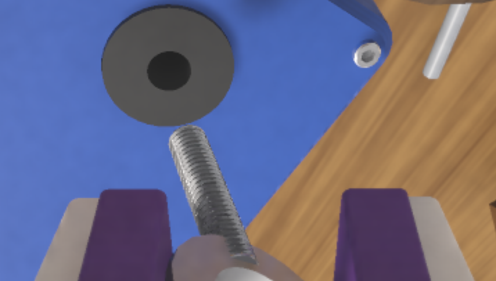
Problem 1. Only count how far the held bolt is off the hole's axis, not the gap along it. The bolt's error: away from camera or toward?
Away from the camera.
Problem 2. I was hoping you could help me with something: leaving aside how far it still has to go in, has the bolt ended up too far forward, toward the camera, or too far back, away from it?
back
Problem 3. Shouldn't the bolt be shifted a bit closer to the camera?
Yes
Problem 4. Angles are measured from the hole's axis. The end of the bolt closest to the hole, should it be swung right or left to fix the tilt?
It should be swung right.
